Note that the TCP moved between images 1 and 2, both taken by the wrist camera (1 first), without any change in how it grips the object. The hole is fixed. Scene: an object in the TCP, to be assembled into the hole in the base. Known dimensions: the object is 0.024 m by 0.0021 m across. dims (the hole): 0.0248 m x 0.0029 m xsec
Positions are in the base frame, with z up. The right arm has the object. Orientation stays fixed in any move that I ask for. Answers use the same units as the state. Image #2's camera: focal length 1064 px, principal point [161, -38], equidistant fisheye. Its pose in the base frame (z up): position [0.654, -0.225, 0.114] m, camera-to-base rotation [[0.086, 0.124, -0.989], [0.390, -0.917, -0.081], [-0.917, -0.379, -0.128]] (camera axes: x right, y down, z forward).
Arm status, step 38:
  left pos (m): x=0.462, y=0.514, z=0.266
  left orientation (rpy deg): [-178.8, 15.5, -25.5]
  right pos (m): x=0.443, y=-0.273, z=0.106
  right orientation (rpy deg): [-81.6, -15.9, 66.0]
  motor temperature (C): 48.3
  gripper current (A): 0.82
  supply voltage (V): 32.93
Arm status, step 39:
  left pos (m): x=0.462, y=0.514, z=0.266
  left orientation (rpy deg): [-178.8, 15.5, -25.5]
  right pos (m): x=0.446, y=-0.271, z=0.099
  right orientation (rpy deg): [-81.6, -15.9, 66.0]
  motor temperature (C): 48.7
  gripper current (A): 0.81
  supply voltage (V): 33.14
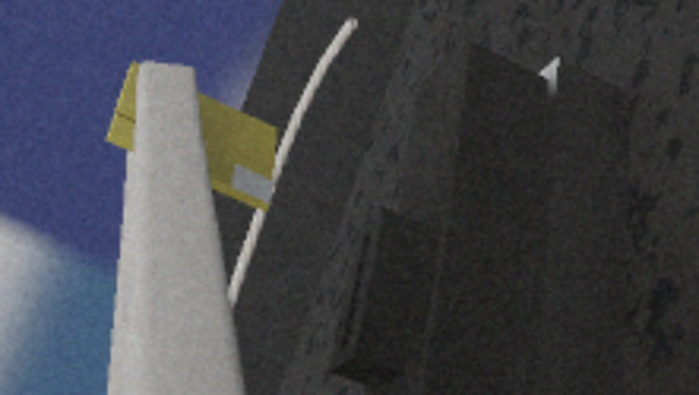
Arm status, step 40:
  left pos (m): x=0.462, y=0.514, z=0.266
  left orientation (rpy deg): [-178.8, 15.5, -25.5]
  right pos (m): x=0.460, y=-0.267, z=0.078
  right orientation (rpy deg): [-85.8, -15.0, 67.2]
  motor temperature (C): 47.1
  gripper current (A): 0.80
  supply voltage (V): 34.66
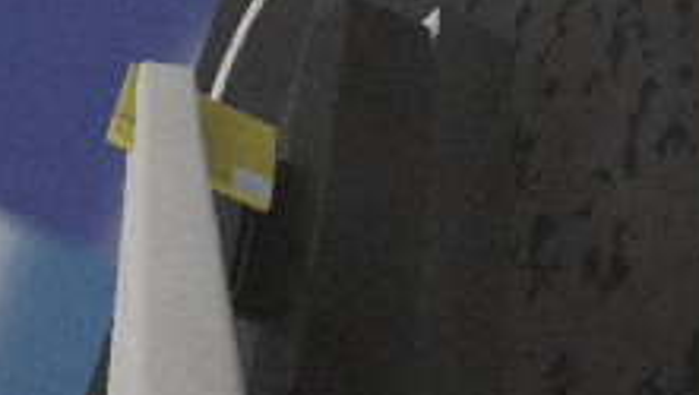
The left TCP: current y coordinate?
0.514

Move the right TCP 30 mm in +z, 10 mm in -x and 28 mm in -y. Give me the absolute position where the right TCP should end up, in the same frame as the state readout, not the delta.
x=0.450, y=-0.295, z=0.108

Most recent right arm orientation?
[-85.8, -15.0, 67.2]

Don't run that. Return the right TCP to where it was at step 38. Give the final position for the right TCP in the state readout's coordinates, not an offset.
x=0.443, y=-0.273, z=0.106
